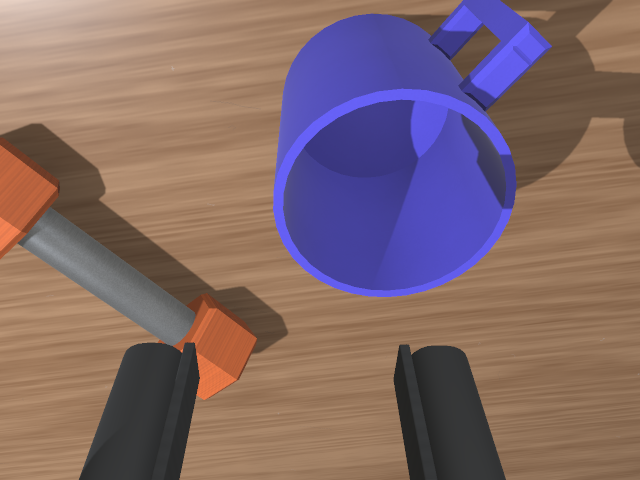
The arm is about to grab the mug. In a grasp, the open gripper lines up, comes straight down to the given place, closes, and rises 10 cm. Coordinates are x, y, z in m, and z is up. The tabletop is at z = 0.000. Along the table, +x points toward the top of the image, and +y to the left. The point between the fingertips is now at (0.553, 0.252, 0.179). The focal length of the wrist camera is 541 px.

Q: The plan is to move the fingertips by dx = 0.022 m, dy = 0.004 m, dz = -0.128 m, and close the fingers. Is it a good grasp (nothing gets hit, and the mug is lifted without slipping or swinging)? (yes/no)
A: no

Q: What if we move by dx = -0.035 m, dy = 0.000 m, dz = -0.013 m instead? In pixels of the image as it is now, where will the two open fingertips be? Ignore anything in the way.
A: (223, 414) and (378, 415)

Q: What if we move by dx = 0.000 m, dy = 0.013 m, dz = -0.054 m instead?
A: (181, 216) and (324, 219)
